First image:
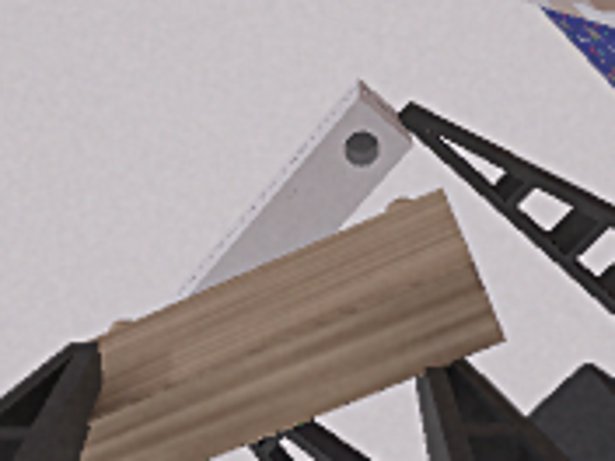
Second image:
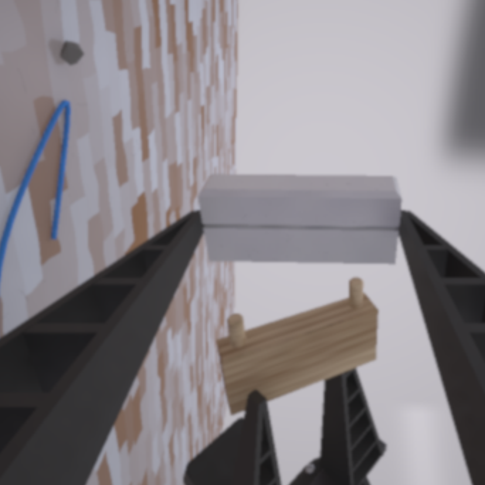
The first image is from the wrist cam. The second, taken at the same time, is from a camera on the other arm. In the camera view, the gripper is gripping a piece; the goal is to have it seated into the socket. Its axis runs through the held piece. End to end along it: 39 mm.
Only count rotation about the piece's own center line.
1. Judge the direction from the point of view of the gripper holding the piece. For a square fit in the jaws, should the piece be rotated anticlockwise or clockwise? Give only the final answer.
Clockwise

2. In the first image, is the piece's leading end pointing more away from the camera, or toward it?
Away
